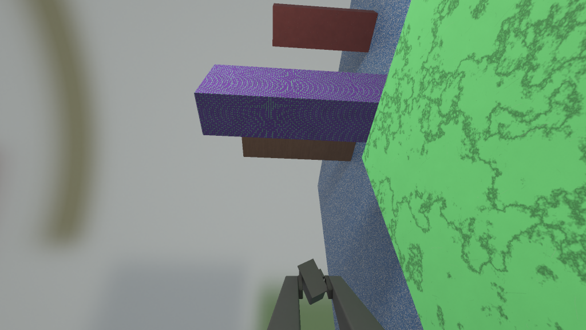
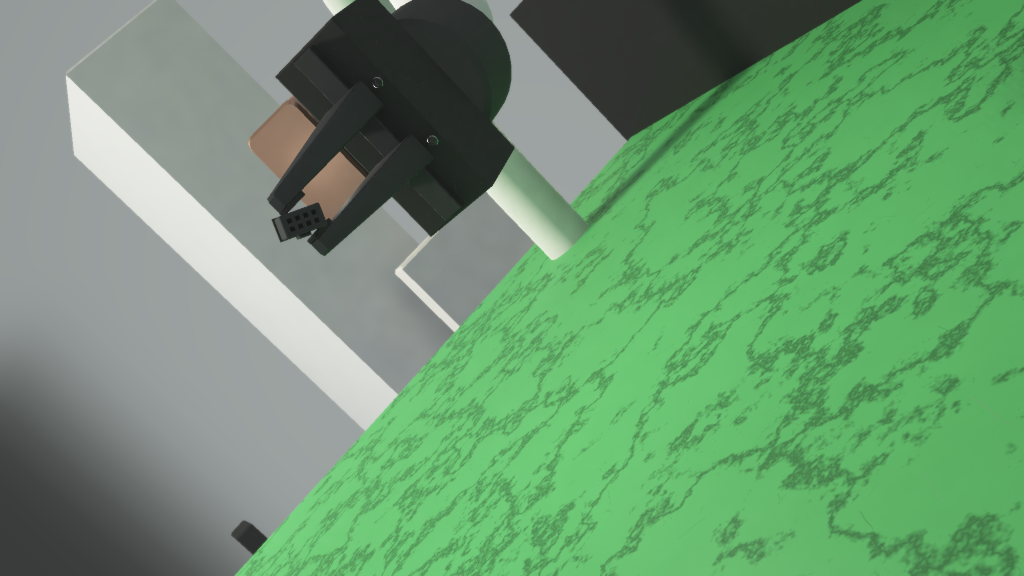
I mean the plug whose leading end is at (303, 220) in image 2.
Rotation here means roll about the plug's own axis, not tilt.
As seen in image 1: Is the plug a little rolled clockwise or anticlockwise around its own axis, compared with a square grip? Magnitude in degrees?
anticlockwise, 24°
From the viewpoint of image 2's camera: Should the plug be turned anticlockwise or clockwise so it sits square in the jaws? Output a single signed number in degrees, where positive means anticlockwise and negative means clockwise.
+24
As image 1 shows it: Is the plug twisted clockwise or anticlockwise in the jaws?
anticlockwise
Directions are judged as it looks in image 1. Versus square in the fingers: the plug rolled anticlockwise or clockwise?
anticlockwise
